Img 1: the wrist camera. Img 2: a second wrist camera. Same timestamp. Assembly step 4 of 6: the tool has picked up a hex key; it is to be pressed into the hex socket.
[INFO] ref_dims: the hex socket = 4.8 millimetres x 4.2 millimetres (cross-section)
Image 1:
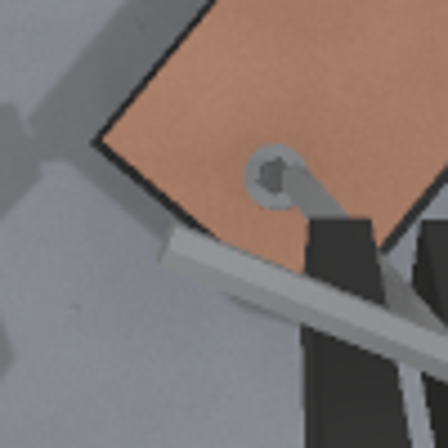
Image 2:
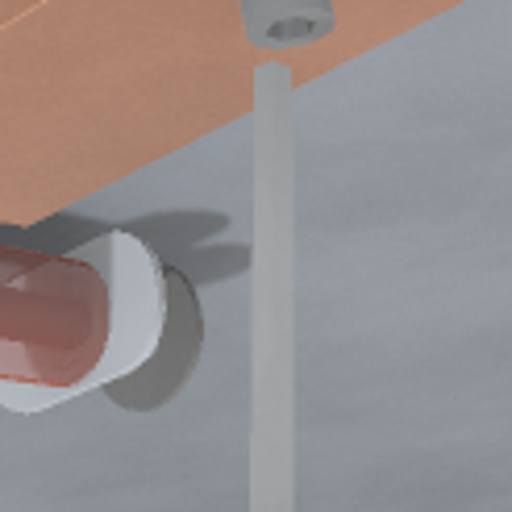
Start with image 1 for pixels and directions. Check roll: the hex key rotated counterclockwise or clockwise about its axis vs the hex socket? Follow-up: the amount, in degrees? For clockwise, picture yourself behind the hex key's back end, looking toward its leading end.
Hard to tell from this view: probably between 1° counterclockwise and 35° counterclockwise. A closer look or another angle would help.
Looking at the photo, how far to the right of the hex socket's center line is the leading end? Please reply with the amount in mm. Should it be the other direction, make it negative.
2.5
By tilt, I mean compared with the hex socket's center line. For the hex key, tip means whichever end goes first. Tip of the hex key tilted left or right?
Left
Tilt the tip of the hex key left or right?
Right
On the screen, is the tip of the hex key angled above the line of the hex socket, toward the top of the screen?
Yes
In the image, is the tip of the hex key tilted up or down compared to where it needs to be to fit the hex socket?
up
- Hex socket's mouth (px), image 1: (275, 176)
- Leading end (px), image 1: (295, 178)
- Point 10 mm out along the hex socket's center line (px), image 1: (272, 171)
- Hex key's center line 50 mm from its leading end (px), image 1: (384, 288)
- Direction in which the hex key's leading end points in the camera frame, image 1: [-0.07, -0.13, 0.99]
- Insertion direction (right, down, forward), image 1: [0.12, 0.14, 0.98]
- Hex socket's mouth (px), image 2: (291, 28)
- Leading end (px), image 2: (272, 73)
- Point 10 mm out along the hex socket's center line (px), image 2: (310, 131)
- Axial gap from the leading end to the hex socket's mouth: 4.4 mm
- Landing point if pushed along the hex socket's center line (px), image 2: (264, 28)
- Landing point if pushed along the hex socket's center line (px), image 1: (295, 180)
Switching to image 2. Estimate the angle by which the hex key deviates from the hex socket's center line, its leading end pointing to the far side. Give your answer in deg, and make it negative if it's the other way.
17
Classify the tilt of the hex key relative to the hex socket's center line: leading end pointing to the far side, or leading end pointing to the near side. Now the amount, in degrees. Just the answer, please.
Far side, 17°
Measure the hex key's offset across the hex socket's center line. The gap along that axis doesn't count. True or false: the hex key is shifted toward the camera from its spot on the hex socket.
True
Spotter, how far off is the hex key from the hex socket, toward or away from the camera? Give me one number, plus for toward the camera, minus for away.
+1.0 mm
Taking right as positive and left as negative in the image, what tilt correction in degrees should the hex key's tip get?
-7°
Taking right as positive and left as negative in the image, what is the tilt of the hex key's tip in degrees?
7°
